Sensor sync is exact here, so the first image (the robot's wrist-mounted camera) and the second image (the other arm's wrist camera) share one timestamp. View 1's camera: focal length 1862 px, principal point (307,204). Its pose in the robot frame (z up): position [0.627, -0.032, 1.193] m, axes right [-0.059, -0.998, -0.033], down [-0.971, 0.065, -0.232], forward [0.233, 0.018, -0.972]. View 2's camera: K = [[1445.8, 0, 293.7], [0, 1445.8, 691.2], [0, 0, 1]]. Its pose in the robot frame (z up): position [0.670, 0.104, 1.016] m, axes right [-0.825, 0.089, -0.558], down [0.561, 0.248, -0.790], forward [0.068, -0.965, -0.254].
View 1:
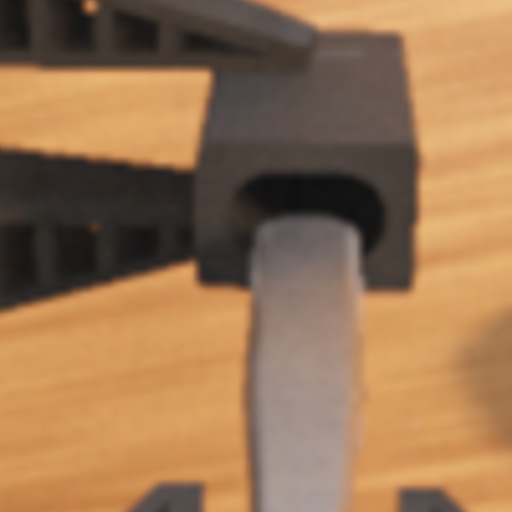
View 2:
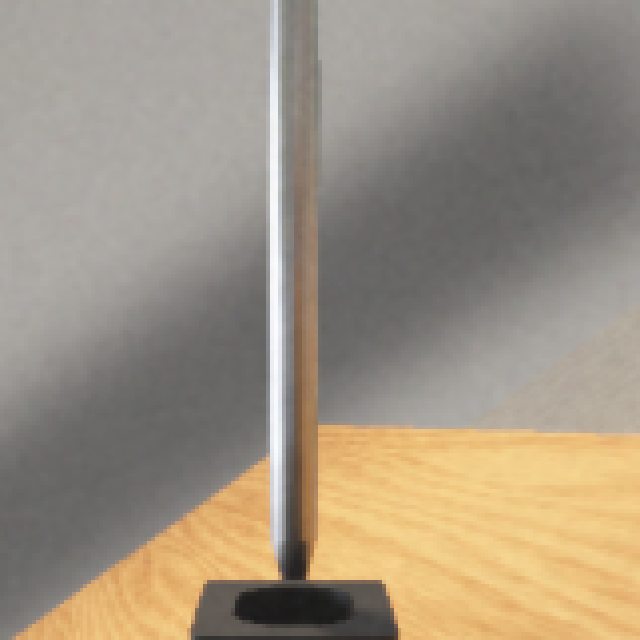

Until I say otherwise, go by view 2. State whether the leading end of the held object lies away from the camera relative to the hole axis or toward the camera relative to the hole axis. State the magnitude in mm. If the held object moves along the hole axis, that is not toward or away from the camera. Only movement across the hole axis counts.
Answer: 0 mm

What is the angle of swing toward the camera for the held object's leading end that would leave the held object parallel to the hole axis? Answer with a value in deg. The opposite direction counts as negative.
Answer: 0

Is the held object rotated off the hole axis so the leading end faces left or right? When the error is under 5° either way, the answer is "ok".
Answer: ok
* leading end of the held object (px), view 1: (306,227)
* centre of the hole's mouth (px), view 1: (307,218)
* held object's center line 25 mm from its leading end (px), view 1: (304,319)
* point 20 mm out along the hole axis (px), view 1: (305,287)
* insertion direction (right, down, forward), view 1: [0.01, -0.35, 0.94]
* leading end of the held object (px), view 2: (294,574)
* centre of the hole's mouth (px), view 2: (294,605)
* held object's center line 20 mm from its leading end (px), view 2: (294,353)
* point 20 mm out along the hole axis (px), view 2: (294,386)
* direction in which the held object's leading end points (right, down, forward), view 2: [0.00, 0.96, 0.26]
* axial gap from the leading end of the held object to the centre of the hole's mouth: 3 mm
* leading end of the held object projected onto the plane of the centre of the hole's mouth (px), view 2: (294,605)
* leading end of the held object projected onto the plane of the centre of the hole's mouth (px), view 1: (307,218)
